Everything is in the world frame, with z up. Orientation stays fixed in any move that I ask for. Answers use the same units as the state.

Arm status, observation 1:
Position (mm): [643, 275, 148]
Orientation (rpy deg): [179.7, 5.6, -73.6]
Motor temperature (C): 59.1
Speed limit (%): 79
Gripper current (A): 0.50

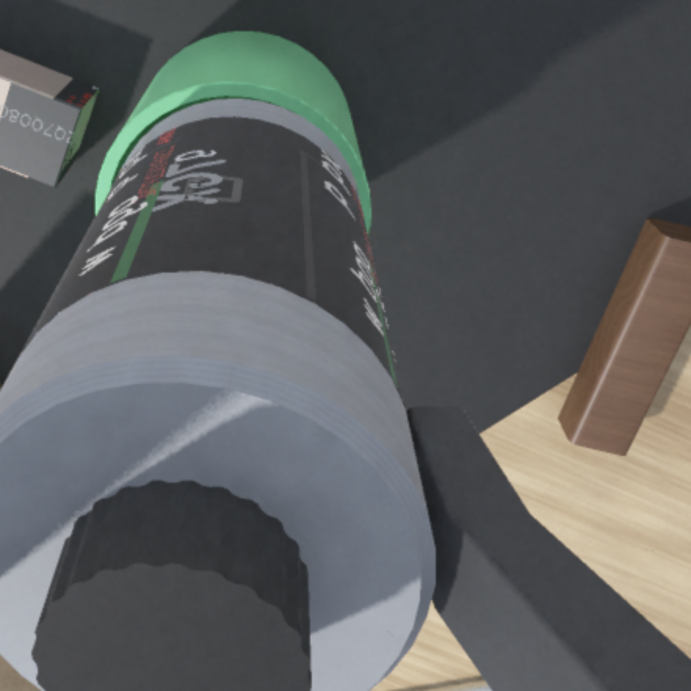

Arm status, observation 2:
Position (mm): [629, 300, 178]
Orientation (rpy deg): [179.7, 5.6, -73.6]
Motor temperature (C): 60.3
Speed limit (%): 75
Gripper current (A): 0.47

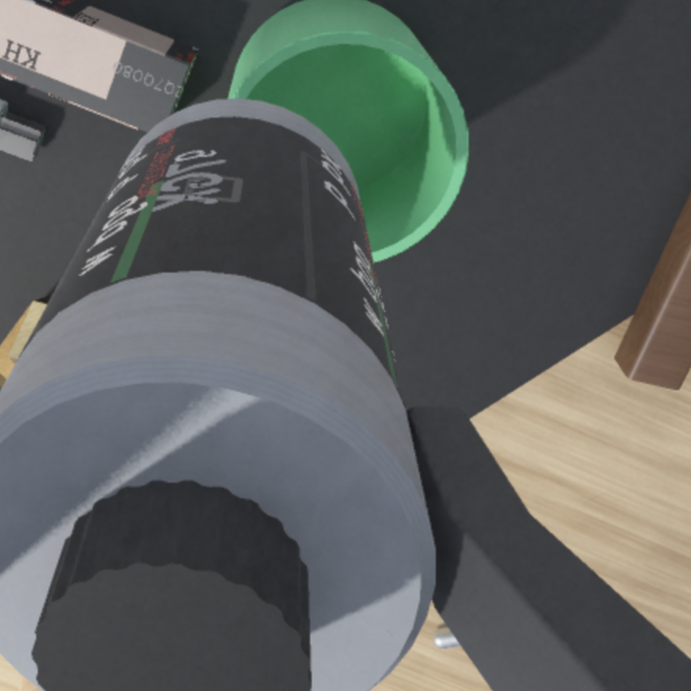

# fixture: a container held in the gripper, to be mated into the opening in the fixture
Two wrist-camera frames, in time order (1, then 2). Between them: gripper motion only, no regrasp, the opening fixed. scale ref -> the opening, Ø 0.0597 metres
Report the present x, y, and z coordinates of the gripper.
[629, 300, 178]
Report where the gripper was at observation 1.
[643, 275, 148]
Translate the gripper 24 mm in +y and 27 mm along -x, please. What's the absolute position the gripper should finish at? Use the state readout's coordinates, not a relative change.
[602, 324, 178]
